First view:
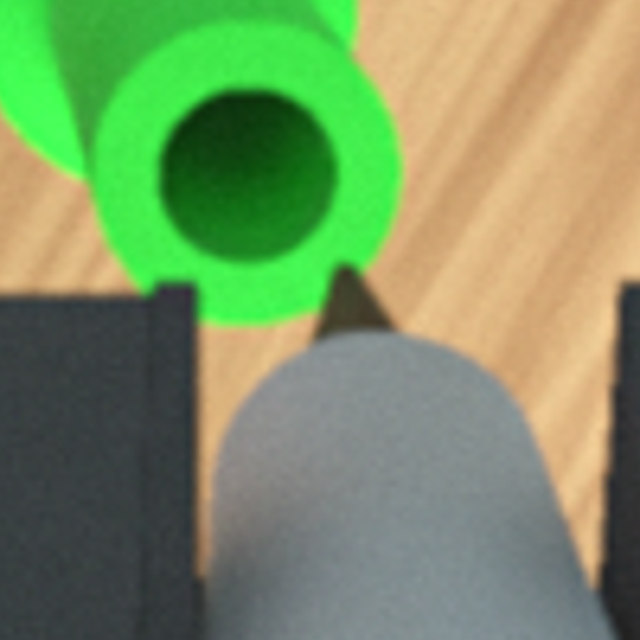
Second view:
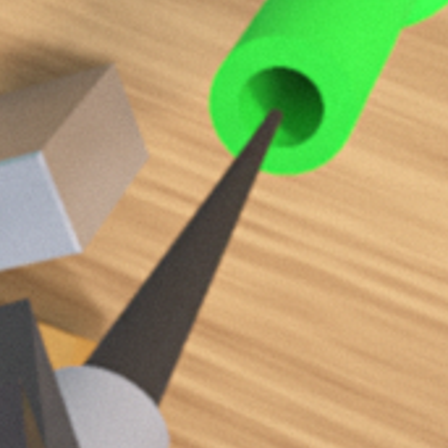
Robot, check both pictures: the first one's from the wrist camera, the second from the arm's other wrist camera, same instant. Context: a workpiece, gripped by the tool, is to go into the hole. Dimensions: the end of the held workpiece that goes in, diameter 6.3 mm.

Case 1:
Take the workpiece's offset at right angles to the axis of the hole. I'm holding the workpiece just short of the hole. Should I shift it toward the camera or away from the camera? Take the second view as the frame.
I should shift it away from the camera.
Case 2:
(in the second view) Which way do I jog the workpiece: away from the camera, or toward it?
away
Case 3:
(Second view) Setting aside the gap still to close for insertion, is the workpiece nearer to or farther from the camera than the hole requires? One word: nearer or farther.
nearer
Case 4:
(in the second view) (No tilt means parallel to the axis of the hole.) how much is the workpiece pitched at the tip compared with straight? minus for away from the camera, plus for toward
+7°
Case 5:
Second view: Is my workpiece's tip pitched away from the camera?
No.
